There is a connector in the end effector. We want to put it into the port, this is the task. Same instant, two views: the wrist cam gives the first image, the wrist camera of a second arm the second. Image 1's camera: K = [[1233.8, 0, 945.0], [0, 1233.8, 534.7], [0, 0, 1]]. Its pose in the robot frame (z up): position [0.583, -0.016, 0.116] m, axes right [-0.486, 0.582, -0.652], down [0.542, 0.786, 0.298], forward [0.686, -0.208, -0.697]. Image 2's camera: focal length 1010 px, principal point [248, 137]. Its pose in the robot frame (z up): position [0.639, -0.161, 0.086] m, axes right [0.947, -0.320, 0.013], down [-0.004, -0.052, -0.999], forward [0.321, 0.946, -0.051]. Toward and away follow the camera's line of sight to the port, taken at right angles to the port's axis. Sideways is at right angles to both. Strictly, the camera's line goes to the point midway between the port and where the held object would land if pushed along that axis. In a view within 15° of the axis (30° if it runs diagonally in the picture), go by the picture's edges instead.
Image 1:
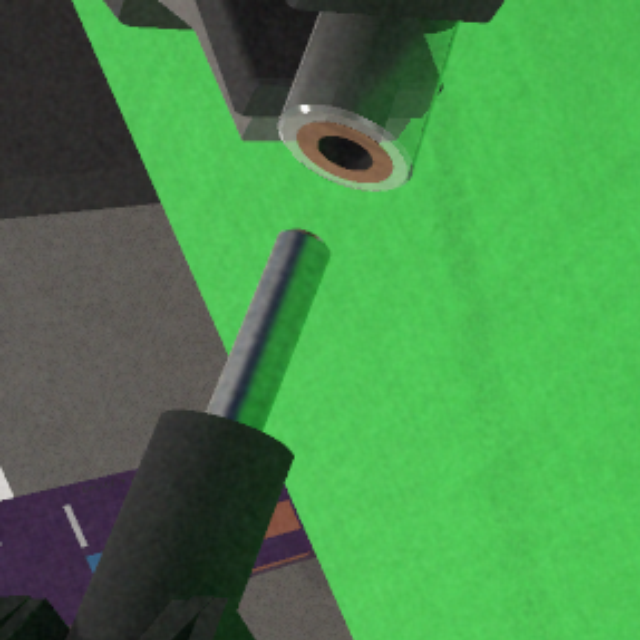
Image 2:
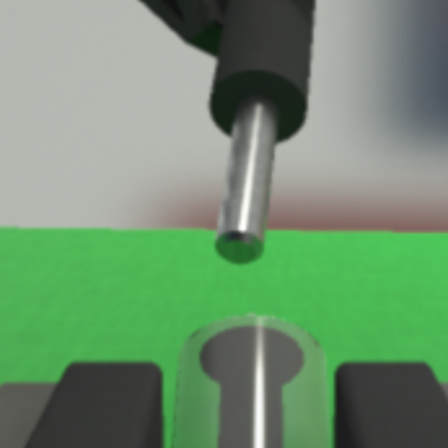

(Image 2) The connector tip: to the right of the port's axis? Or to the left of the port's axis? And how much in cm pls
left, 0.1 cm
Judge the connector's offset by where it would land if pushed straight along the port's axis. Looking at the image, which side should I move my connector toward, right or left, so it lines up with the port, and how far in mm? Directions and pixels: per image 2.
Right, 1 mm
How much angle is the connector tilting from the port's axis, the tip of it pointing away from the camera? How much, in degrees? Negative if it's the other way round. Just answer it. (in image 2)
1
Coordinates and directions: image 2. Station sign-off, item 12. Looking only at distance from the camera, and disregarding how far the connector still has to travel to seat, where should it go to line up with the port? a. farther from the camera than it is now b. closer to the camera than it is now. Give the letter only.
a
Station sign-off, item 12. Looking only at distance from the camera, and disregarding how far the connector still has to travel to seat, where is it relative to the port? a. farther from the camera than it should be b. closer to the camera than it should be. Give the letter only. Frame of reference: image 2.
b
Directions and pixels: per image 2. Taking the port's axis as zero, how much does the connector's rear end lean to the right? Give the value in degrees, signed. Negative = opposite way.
5
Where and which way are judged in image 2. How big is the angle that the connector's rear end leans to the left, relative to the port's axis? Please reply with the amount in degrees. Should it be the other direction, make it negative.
-5
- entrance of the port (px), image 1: [345, 153]
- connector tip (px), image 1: [307, 238]
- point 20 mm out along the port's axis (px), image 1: [276, 354]
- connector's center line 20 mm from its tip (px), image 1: [218, 461]
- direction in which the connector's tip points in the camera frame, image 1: [0.15, -0.92, 0.35]
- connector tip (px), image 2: [238, 253]
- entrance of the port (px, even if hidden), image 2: [251, 359]
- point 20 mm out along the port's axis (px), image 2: [254, 175]
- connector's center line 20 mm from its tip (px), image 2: [259, 95]
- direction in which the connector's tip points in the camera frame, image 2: [-0.09, 0.66, -0.75]
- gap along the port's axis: 1.0 cm
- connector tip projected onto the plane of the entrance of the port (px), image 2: [235, 353]
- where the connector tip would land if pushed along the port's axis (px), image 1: [340, 142]
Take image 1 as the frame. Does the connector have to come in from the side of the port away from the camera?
No
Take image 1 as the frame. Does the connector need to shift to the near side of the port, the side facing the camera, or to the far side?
far
